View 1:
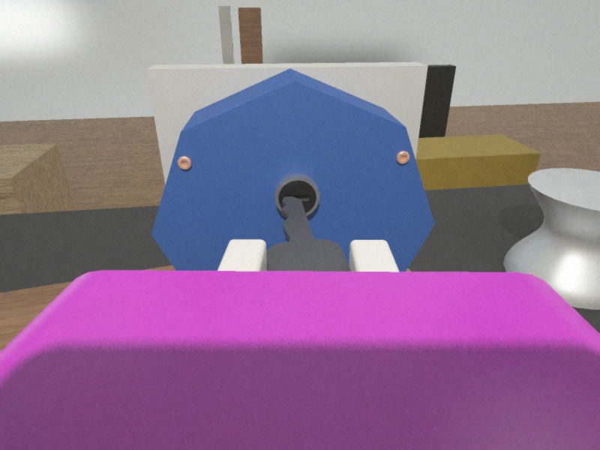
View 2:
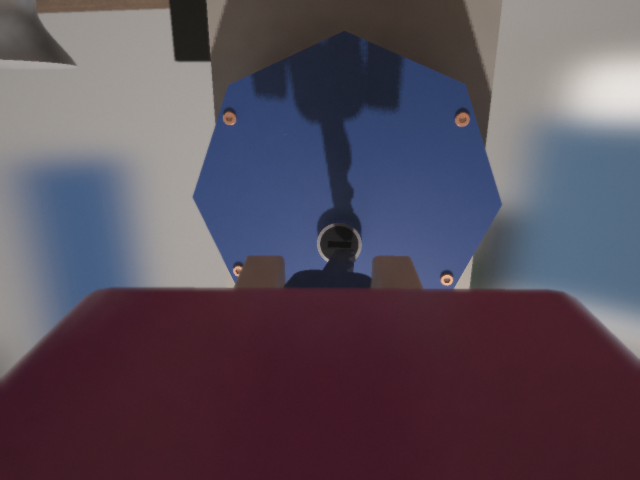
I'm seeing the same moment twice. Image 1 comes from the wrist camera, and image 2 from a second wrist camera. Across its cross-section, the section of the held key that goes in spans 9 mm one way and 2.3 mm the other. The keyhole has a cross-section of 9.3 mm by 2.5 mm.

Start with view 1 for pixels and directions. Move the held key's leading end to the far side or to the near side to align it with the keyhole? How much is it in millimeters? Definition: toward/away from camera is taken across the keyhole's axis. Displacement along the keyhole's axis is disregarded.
1.9 mm to the far side
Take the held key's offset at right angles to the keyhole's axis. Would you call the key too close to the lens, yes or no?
Yes
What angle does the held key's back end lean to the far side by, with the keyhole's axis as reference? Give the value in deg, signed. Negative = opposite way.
5.4
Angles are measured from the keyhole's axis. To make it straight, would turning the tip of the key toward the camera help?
No
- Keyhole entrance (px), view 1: (297, 198)
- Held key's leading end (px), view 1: (288, 199)
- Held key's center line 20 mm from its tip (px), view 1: (296, 227)
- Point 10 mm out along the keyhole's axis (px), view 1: (299, 209)
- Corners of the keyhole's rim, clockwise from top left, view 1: (285, 195), (309, 194), (309, 200), (285, 201)
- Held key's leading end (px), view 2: (348, 251)
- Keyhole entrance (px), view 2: (339, 244)
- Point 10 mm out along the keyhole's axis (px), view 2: (337, 253)
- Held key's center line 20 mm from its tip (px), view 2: (340, 266)
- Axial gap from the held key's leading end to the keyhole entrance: 3.9 mm
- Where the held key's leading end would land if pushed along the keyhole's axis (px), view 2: (349, 248)
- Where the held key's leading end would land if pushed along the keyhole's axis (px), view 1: (287, 195)
